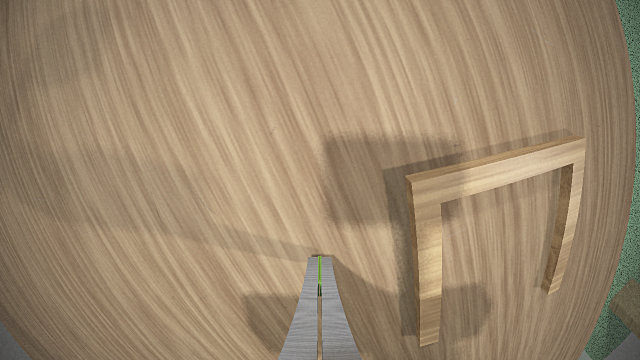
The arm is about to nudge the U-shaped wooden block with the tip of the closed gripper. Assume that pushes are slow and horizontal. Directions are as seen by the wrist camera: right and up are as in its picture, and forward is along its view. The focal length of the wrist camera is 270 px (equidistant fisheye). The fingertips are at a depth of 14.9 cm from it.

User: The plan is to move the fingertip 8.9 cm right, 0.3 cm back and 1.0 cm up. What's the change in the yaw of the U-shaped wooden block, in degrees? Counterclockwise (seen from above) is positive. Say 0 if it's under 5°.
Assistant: 0

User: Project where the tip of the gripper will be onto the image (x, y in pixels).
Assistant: (465, 239)

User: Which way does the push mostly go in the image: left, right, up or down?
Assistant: right

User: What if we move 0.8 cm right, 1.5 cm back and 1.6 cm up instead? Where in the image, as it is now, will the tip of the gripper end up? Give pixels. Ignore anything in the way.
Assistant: (334, 241)

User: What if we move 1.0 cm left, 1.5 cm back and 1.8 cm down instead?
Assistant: (301, 300)
